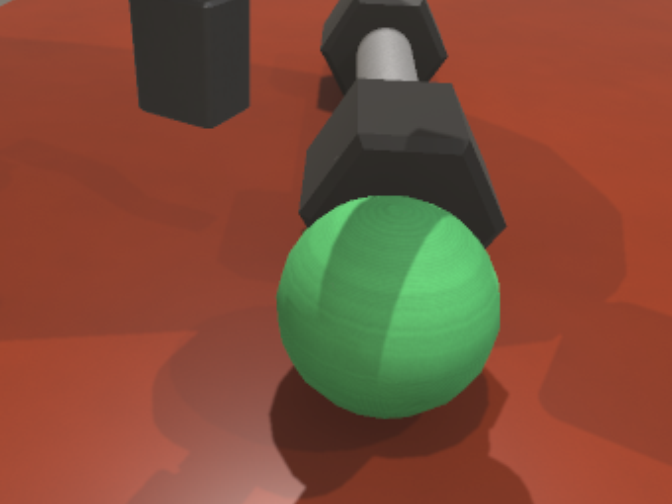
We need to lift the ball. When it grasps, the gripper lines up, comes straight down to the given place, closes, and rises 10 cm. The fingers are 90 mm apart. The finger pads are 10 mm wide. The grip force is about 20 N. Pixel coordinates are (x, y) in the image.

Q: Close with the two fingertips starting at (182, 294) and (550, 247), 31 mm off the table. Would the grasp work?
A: Yes
